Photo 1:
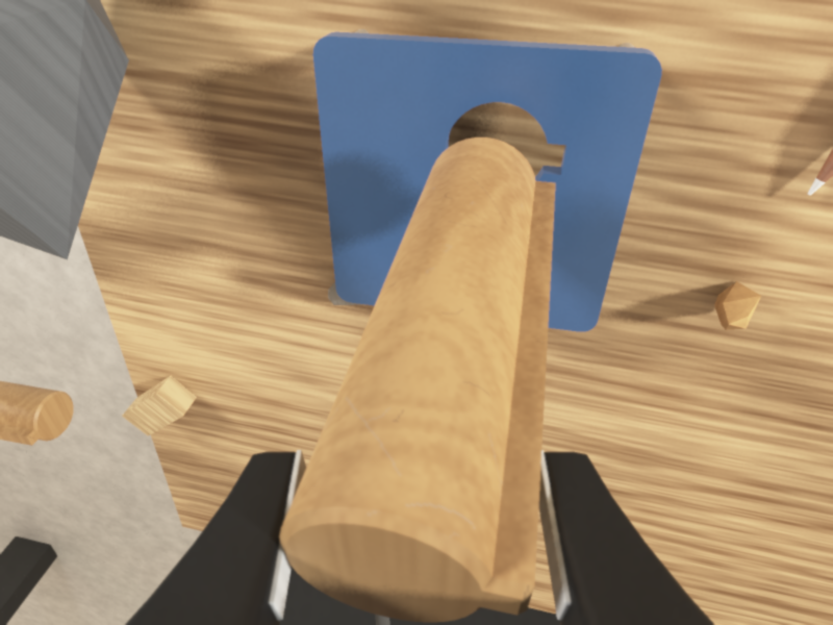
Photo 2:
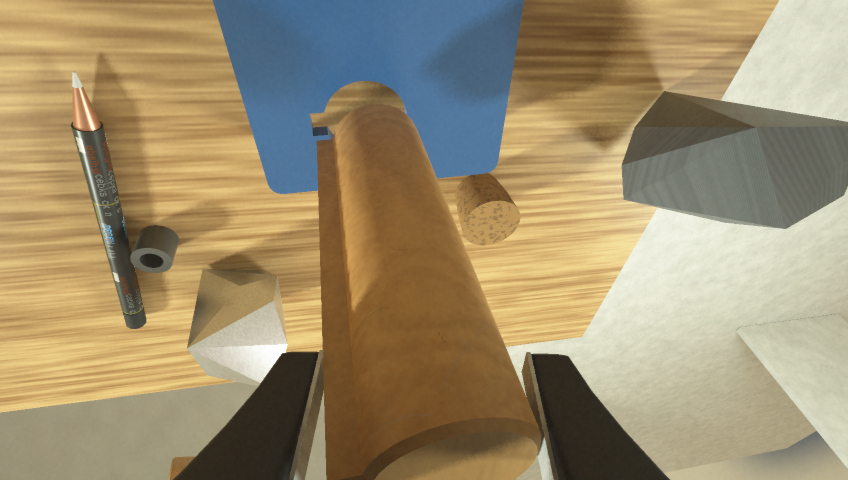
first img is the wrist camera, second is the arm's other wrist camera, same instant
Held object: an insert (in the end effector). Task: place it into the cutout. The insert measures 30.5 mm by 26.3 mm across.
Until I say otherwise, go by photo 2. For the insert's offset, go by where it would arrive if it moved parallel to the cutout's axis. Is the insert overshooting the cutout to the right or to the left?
right
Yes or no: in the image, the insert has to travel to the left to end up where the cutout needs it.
Yes
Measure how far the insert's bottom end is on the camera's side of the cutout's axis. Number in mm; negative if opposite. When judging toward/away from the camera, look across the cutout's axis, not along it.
1.5
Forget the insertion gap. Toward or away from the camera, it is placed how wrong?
Too much toward the camera
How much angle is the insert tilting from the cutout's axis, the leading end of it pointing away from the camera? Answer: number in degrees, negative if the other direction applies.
4
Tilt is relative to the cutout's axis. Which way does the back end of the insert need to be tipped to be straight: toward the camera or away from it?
The back end needs to be tipped away from the camera.
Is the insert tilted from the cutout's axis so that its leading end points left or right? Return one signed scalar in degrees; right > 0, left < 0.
-1
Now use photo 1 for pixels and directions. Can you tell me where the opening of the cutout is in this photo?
(495, 154)
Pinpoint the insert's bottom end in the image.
(482, 186)
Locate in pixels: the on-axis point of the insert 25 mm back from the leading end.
(468, 242)
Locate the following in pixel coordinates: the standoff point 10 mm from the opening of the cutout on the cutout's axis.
(492, 169)
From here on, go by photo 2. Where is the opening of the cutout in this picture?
(366, 120)
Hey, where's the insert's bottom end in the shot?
(376, 143)
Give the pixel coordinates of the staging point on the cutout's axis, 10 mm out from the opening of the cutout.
(368, 136)
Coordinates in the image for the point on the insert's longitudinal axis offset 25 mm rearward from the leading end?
(387, 189)
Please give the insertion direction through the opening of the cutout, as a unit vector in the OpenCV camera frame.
[-0.18, -0.69, 0.70]
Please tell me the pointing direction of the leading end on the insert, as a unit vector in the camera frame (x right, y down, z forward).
[-0.20, -0.64, 0.74]
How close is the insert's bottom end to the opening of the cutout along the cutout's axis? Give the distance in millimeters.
17.1 mm
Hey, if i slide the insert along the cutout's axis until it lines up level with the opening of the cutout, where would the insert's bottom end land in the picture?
(370, 115)
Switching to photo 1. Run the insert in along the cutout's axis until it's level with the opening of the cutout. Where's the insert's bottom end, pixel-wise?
(488, 160)
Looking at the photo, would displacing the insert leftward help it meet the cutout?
No
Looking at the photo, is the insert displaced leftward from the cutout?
Yes
